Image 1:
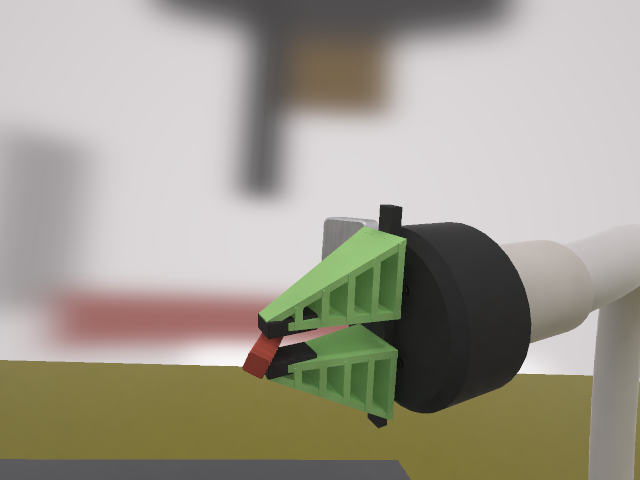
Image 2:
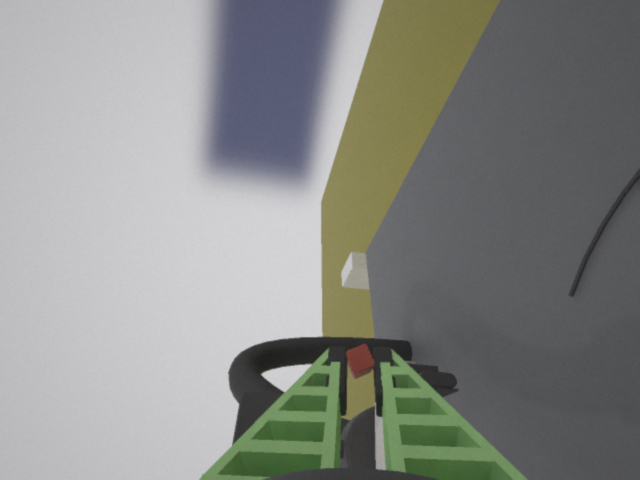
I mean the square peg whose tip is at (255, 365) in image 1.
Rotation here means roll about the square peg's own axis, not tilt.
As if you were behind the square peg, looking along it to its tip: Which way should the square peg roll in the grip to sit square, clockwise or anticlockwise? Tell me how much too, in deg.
Clockwise, 23°
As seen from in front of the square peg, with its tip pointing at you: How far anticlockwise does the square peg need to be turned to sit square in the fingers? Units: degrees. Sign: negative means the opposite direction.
23
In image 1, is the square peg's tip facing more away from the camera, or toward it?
Toward
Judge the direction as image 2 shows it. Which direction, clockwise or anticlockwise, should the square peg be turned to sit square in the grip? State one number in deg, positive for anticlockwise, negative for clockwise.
-23
